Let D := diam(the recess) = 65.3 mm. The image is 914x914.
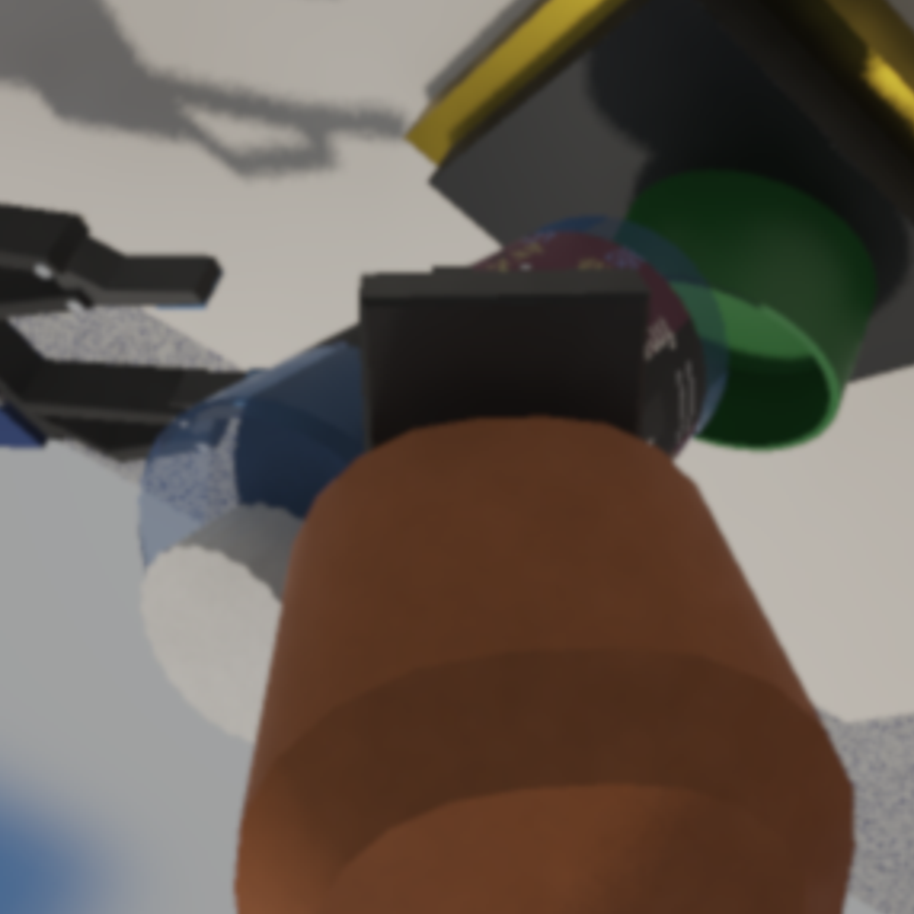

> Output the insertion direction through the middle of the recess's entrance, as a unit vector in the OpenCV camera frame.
[0.42, -0.76, 0.49]
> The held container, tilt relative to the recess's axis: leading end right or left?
right
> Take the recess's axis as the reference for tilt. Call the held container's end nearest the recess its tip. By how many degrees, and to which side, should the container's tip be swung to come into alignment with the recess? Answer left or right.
10 degrees, left
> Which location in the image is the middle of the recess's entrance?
(700, 369)
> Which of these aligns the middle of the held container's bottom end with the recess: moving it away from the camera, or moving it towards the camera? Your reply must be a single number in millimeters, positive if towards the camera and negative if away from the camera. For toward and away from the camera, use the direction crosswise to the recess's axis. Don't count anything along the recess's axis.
-21
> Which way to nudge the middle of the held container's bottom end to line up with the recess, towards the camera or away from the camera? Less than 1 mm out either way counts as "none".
away
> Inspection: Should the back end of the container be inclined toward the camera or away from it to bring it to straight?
The back end should be inclined 30° away from the camera.
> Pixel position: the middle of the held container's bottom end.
(605, 339)
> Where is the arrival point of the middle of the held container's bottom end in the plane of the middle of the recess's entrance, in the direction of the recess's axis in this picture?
(632, 285)
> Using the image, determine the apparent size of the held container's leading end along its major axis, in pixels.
238
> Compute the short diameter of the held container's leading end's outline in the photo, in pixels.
207
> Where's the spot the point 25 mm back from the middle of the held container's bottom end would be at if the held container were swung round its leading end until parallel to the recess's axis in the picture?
(562, 425)
